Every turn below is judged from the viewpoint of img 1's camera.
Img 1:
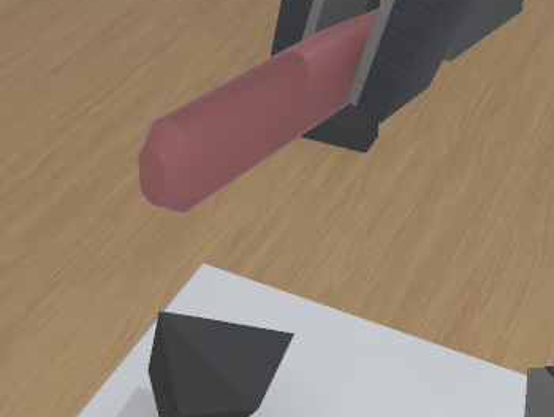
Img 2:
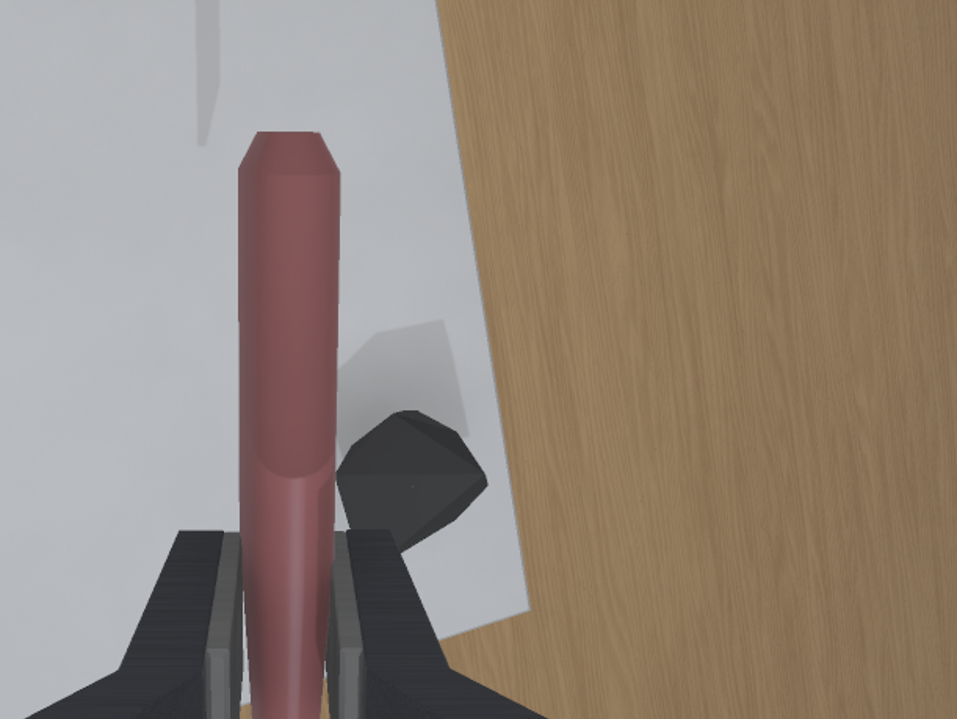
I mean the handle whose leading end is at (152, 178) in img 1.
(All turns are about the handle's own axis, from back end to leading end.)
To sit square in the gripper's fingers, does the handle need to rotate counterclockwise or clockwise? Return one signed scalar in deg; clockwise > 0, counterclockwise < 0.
15
